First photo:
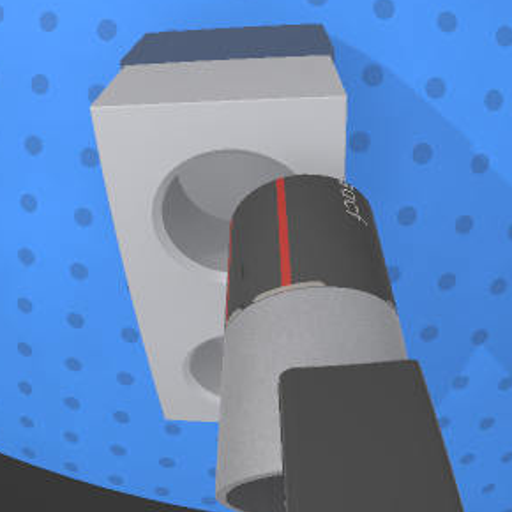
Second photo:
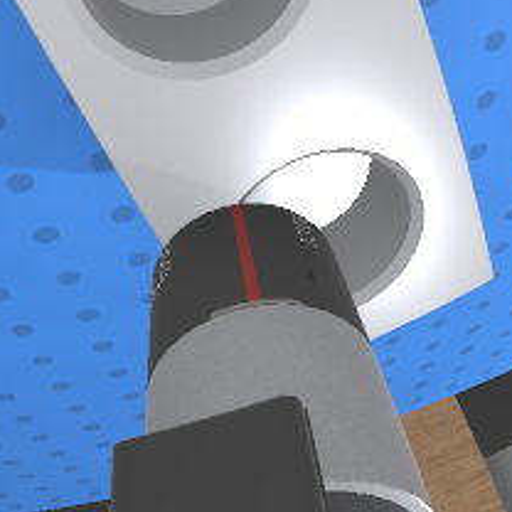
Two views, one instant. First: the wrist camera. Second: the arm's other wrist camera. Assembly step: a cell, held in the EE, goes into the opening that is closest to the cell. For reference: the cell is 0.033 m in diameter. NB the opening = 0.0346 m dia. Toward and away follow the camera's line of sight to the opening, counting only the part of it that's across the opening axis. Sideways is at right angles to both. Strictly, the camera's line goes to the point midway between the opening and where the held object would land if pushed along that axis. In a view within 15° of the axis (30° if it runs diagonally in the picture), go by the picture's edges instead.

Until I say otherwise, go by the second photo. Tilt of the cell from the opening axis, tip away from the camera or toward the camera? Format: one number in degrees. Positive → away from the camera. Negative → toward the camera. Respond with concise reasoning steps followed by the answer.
If it were straight, the cell would be seen about 42° from end-on
It's seen about 34° from end-on
Its back end leans 42 - 34 = 8° toward the camera, so its tip points away from the camera
So: 8
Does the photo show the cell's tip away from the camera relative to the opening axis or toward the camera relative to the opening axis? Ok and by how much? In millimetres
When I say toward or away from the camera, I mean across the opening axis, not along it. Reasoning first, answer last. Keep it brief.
The second photo: tip at (245, 284), opening at (325, 242)
The first photo: tip at (302, 229), opening at (233, 222)
Let g be the gap along the axis, d the offset away from the second photo's camera, and s the offset to the right in the second photo
s ≈ -15.8 mm
In the second photo it looks 0.9 mm out along the axis: 0.66 g + 0.75 d + 0.07 s = 0.9
In the first photo it looks 0.0 mm out along the axis: 0.58 g - 0.81 d + 0.06 s = 0.0
Solving: g = 2.4 mm, d = 0.6 mm
So: 0.6 mm away
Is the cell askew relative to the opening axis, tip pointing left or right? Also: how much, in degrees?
2° right
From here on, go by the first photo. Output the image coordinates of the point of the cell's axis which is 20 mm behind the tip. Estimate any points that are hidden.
(308, 298)
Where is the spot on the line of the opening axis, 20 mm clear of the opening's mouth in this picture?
(227, 279)
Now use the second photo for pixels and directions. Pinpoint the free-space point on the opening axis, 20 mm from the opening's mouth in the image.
(358, 317)
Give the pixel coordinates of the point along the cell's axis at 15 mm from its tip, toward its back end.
(253, 335)
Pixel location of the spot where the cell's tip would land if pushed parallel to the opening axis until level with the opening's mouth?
(242, 275)
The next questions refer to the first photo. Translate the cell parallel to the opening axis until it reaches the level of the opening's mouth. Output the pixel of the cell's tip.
(301, 223)
